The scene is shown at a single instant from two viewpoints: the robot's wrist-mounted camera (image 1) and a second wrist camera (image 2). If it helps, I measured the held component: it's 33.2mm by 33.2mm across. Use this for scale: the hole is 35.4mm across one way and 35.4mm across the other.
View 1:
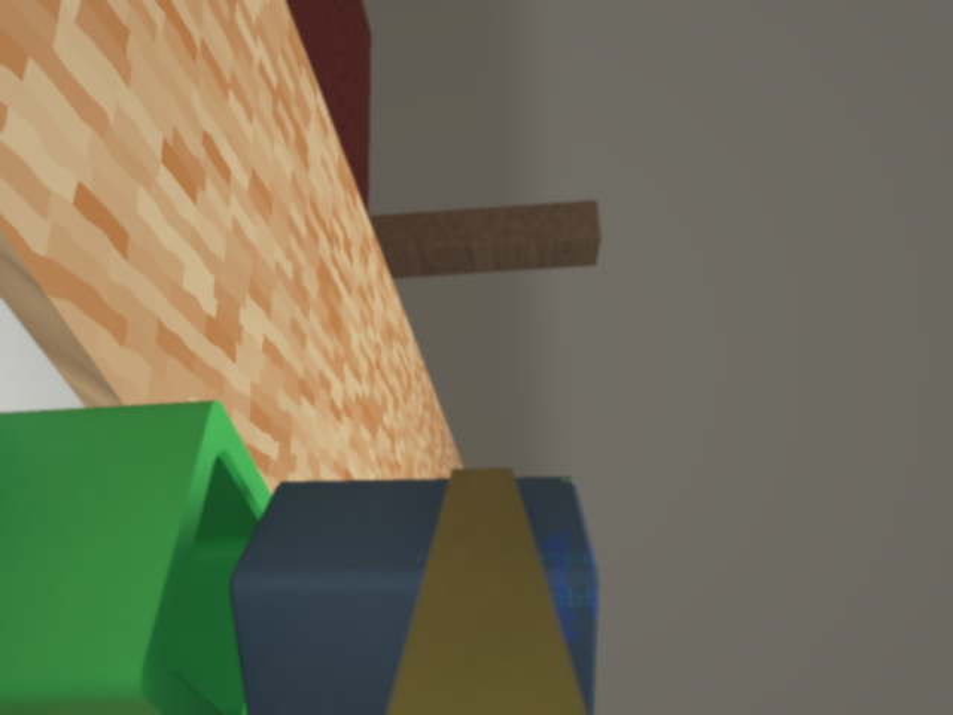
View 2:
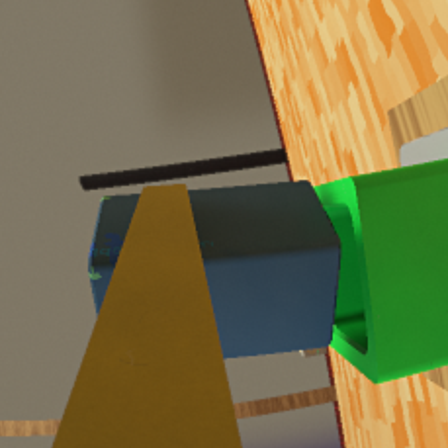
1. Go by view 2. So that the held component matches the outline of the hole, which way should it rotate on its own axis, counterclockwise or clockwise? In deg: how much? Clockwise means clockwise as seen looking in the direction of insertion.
Counterclockwise, 30.7°

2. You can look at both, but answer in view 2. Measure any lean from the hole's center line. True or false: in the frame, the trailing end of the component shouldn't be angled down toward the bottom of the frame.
False

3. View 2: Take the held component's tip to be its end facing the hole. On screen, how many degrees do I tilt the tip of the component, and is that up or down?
3.5°, up

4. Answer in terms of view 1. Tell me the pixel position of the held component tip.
[266, 604]

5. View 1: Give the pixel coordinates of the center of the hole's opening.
[233, 589]

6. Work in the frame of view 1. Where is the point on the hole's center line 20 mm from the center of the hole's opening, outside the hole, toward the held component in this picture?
[347, 584]

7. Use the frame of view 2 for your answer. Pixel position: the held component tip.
[321, 261]

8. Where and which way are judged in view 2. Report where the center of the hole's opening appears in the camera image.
[339, 274]

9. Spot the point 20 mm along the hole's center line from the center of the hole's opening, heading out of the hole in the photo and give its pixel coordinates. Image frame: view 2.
[264, 288]

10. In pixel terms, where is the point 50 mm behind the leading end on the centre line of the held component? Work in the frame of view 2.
[126, 277]

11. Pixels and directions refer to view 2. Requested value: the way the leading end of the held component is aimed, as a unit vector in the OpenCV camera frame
[1.00, -0.08, -0.02]

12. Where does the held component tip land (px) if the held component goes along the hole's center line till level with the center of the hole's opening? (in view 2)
[338, 257]

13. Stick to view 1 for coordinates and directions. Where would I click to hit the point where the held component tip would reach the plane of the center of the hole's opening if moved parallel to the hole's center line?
[240, 605]

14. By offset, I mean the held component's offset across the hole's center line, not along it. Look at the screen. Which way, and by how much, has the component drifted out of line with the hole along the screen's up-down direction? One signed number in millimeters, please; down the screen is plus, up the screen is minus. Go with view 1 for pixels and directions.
+2.7 mm

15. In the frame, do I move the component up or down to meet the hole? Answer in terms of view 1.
up
